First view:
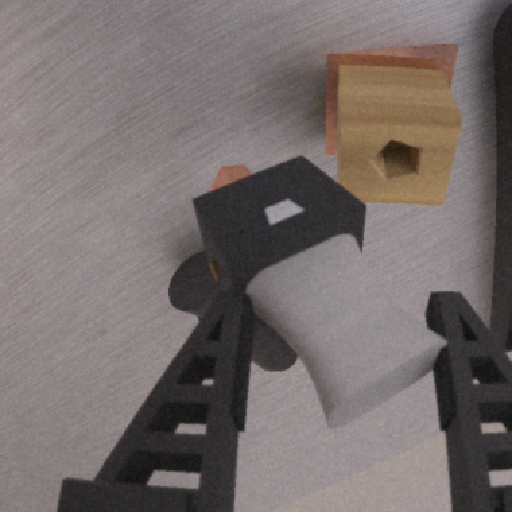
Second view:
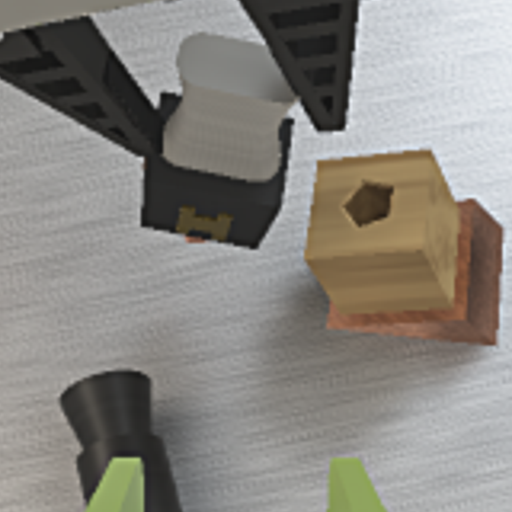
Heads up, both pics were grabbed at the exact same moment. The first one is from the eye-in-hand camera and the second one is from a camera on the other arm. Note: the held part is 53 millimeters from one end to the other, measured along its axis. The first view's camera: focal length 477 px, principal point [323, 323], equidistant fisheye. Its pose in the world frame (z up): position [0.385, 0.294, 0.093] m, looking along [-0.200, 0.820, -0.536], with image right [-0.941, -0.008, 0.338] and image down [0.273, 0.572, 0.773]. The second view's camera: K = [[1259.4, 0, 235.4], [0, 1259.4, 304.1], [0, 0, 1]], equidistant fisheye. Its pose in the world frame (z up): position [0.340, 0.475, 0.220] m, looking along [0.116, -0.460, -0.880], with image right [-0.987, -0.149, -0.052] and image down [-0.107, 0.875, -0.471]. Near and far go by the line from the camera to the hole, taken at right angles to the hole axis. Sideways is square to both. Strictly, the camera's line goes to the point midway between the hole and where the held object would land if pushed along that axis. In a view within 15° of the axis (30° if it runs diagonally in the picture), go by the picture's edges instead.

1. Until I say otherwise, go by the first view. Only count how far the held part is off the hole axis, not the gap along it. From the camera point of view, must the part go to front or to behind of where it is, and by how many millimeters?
To front, 4.3 mm

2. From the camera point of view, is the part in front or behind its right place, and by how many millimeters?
Behind, 4.3 mm

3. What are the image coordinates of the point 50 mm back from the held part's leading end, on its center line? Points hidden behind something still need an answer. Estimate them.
[378, 370]

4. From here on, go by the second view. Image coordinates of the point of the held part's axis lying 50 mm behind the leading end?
[240, 78]

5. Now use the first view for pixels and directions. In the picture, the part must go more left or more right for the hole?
More right

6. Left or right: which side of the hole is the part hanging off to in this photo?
left

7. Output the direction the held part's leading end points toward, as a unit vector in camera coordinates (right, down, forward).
[-0.53, -0.71, 0.46]

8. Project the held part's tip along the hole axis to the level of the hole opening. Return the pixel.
[230, 173]

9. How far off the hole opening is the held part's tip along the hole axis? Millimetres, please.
2.0 mm

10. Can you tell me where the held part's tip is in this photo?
[229, 179]

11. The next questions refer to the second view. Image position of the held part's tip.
[197, 227]

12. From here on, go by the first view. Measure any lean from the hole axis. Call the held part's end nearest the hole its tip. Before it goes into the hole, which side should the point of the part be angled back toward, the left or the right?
It should be angled back toward the right.

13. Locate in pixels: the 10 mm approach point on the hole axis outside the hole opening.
[403, 193]

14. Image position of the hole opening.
[397, 161]

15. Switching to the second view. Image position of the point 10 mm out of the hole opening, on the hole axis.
[351, 172]

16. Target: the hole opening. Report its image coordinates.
[368, 203]

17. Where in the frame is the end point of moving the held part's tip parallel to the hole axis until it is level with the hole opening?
[202, 232]
